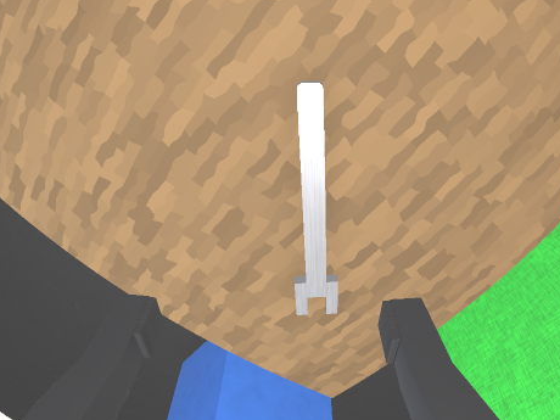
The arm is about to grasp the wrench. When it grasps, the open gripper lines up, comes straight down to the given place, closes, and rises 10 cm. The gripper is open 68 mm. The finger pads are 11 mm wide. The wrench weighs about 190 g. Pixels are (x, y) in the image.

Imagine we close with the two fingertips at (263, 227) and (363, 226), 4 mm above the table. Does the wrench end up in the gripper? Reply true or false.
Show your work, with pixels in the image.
Way in: clear.
The fingers overlap it by 5 mm from their tips.
Width at the pads: 14 mm
Once gripped, the pads press on it head-on.
Weight: about 190 g
Center of mass: (314, 226), 1 mm horizontally from the middle of where it's gripped
The pads can hold that.
Answer: true
